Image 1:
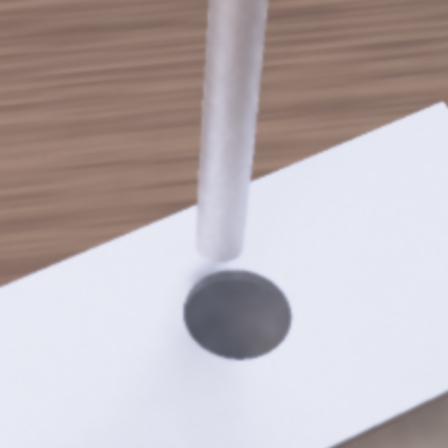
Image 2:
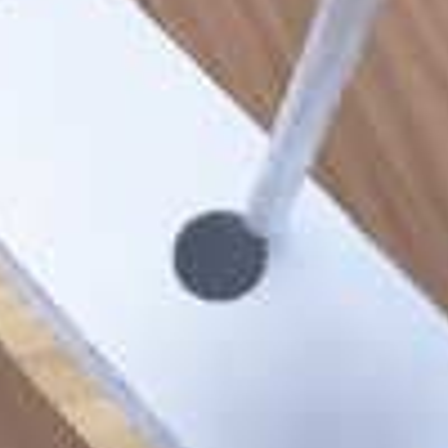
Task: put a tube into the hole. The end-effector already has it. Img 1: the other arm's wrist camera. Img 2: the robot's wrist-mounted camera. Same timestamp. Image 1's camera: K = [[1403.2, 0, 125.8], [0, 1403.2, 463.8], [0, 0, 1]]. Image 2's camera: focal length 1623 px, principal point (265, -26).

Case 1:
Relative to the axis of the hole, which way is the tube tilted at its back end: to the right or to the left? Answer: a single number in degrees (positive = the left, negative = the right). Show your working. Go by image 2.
Tip at (264, 217)
30 mm back along its center line: (308, 109)
If it were straight, that would be at (268, 123)
The difference has a component of 40.6 px to the right
At about 10.04 px/mm, that's 40.6 / 10.04 = 4.0 mm
Its back end leans asin(4.0 / 30) = 8° that way, so its tip points to the left
Answer: -8
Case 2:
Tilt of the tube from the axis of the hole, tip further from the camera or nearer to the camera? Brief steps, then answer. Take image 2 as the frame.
Tip at (264, 217)
30 mm back along its center line: (308, 109)
If it were straight, that would be at (268, 123)
The difference has a component of 15.2 px further from the camera
At about 9.38 px/mm, that's 15.2 / 9.38 = 1.6 mm
Its back end leans asin(1.6 / 30) = 3° that way, so its tip points nearer to the camera
Answer: Nearer
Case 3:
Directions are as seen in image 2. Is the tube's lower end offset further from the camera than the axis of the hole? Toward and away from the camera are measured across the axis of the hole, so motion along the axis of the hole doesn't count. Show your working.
Image 2: tip at (264, 217), hole at (219, 255)
Image 1: tip at (219, 245), hole at (237, 313)
Let g be the gap along the axis, d the offset away from image 2's camera, and s the offset to the right in image 2
s ≈ 5.2 mm
In image 2 it looks 4.1 mm out along the axis: 0.29 g + 0.96 d - 0.04 s = 4.1
In image 1 it looks 6.6 mm out along the axis: 0.57 g + 0.07 d + 0.82 s = 6.6
Solving: g = 3.7 mm, d = 3.4 mm
Answer: Yes
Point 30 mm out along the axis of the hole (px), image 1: (270, 111)
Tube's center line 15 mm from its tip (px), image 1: (228, 130)
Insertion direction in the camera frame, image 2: [-0.01, 0.45, 0.89]
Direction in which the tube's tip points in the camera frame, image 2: [-0.15, 0.49, 0.86]
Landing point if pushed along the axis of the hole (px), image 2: (263, 227)
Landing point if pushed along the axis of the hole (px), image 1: (216, 267)
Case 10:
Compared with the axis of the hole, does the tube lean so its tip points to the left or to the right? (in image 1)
Right
